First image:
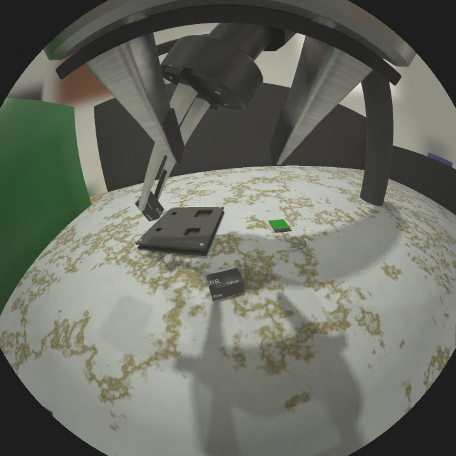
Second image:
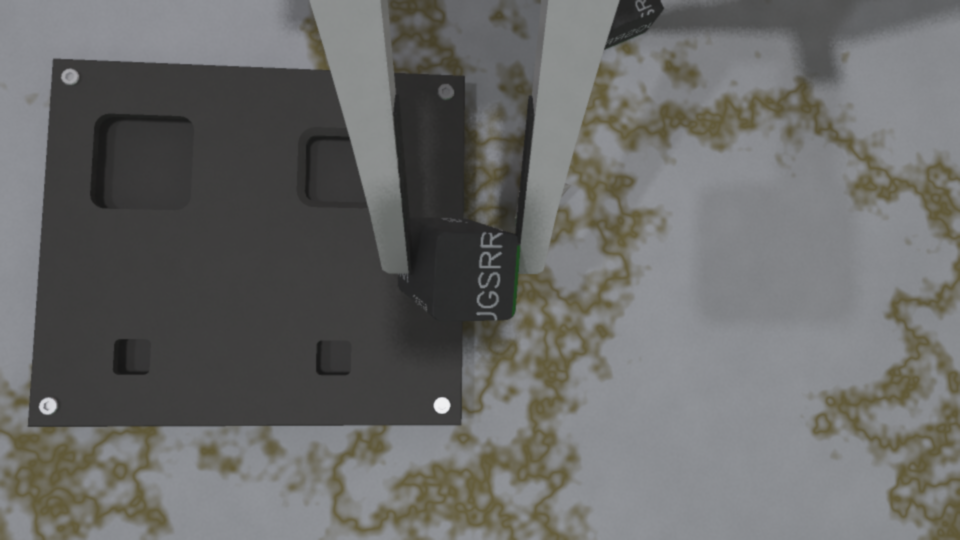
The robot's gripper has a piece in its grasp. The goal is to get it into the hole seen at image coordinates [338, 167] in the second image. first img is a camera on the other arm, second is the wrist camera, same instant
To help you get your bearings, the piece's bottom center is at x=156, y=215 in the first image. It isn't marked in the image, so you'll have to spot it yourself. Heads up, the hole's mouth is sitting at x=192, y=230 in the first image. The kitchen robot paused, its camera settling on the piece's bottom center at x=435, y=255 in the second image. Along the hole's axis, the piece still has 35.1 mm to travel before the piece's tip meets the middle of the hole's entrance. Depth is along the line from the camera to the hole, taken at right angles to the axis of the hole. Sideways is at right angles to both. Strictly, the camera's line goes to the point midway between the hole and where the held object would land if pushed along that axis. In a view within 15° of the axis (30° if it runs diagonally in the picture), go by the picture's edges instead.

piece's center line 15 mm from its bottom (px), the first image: x=148, y=205
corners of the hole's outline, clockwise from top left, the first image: x=188, y=226, x=200, y=227, x=196, y=234, x=182, y=234
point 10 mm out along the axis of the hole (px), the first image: x=190, y=223
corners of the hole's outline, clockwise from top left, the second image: x=305, y=133, x=373, y=135, x=372, y=201, x=303, y=199
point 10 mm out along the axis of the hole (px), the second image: x=334, y=158
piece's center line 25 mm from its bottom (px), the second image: x=474, y=275
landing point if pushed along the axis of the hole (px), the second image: x=431, y=269
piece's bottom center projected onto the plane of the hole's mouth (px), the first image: x=164, y=241

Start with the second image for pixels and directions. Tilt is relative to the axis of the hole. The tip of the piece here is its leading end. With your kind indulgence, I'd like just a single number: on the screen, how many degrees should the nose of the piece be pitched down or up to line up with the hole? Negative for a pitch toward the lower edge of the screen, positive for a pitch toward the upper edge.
-15°

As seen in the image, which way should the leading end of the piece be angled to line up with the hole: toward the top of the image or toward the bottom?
bottom

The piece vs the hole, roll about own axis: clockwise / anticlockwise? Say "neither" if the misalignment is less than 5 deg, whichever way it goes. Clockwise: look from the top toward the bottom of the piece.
neither

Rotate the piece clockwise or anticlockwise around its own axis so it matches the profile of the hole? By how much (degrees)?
0 deg

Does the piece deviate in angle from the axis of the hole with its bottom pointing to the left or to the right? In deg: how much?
left, 15 deg

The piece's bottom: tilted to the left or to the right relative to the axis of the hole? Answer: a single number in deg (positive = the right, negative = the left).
-15

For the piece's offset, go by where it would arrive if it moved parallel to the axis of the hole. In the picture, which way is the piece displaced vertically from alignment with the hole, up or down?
Down

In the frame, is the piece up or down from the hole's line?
It's down from the line in the frame.
